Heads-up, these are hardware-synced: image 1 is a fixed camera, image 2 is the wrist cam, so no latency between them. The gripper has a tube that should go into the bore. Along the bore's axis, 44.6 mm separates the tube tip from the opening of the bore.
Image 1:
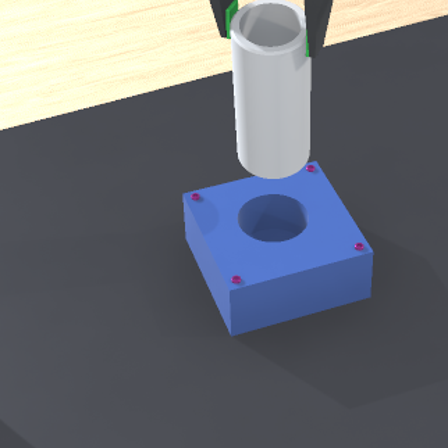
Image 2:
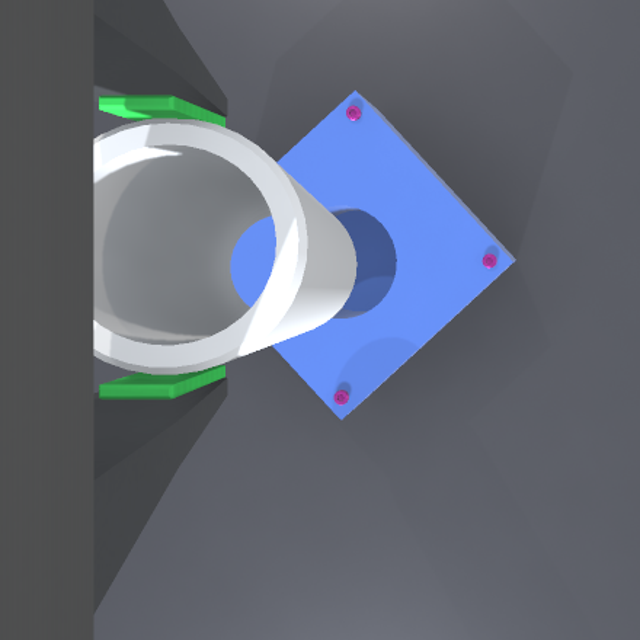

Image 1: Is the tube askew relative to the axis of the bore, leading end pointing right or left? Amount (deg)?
right, 1 degree

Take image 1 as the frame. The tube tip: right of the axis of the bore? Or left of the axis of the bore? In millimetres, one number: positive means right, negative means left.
0.5

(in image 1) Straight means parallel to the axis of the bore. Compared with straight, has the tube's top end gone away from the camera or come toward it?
Toward

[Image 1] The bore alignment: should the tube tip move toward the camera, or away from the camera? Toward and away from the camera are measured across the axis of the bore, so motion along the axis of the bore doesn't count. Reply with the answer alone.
toward

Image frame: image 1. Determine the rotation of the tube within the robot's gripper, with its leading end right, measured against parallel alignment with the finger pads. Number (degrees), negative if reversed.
-4
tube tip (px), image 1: [273, 150]
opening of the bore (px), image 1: [273, 217]
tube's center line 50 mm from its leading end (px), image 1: [272, 83]
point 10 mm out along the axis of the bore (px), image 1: [273, 203]
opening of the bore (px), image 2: [340, 262]
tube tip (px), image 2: [286, 266]
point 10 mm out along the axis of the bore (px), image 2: [331, 263]
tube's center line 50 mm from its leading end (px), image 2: [239, 257]
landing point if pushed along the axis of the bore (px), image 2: [335, 262]
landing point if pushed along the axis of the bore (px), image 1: [274, 215]

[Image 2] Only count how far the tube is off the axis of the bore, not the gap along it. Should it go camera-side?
Yes.

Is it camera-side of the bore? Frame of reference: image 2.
No.
